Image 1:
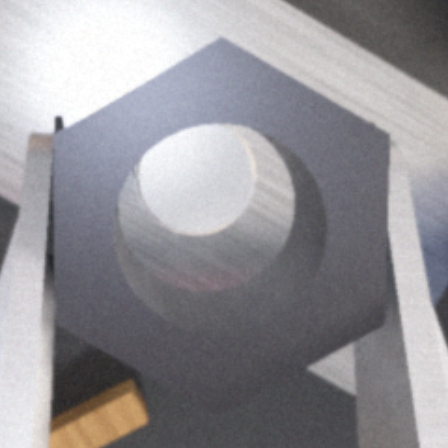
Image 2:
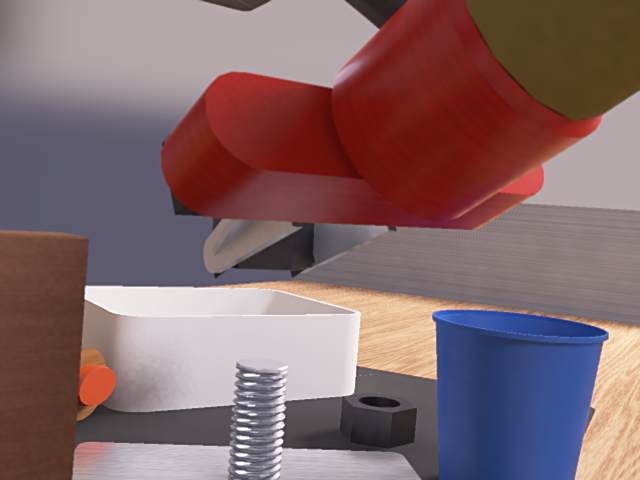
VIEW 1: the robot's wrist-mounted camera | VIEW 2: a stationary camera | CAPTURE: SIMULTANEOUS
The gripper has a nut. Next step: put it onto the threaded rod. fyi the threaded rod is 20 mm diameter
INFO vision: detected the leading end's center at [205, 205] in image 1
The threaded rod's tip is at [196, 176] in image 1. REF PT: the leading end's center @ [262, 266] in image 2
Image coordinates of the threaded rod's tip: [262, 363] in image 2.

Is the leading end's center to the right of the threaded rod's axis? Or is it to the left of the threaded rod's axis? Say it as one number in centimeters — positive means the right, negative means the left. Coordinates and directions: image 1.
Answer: -0.26
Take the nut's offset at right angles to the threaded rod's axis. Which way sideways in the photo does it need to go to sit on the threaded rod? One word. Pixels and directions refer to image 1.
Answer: right
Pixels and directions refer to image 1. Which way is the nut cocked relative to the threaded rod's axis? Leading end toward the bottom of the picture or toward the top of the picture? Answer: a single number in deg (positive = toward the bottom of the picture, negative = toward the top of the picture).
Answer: 0.8
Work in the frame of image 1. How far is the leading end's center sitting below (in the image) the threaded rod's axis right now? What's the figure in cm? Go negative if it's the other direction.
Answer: -0.11
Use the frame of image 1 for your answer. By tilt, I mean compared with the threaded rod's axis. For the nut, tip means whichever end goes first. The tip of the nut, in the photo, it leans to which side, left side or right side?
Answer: right
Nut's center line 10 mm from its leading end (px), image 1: [213, 218]
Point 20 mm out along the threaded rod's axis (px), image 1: [211, 194]
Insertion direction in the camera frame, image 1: [-0.01, -0.11, 0.99]
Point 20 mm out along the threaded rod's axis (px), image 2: [266, 309]
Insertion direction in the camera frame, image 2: [-0.08, 1.00, 0.03]
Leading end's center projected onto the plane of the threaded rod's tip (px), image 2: [254, 363]
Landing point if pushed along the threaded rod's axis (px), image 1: [180, 169]
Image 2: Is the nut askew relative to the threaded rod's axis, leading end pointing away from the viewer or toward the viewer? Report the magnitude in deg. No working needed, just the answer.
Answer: 0.5° away
